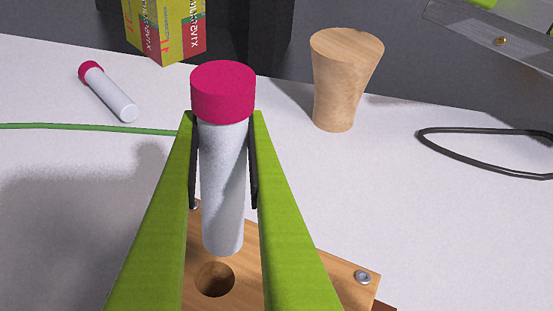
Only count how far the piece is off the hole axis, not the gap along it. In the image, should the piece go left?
Yes
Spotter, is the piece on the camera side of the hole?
No
